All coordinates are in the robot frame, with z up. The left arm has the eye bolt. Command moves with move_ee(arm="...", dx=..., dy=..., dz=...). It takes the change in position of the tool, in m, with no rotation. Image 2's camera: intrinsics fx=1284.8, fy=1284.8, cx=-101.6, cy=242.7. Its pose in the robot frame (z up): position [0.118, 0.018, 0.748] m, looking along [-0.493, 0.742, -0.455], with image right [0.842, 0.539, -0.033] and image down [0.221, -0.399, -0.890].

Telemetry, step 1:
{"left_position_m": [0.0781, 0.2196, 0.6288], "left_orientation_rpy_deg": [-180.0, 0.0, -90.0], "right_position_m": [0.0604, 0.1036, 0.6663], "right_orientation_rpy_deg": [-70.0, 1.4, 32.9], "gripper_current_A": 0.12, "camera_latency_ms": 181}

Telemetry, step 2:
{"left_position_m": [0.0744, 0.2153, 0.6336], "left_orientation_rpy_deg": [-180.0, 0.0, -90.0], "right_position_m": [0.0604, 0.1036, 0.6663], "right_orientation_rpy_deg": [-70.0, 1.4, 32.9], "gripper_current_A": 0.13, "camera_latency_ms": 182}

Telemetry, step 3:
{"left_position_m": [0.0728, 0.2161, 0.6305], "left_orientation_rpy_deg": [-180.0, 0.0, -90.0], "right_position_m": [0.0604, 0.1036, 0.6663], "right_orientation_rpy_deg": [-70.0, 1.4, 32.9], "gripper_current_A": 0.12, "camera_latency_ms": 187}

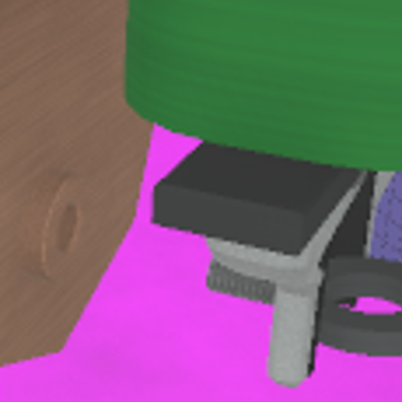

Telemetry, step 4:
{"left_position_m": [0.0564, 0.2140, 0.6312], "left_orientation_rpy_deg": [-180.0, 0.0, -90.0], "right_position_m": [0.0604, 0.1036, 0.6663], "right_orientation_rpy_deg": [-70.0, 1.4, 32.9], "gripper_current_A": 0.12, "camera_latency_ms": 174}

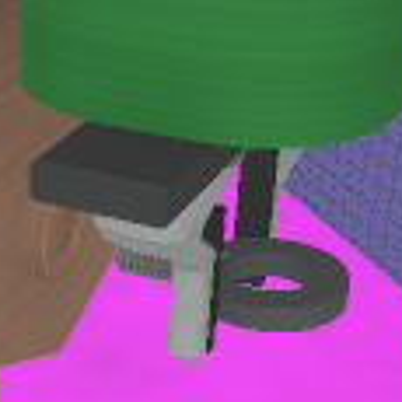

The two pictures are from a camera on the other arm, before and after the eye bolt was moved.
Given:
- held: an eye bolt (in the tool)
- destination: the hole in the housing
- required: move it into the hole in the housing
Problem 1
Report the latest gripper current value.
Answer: 0.12 A
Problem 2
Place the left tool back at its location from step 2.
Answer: move_ee(arm="left", dx=0.0180, dy=0.0013, dz=0.0024)
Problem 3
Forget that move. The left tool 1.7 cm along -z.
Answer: move_ee(arm="left", dx=0.0000, dy=0.0000, dz=-0.0170)
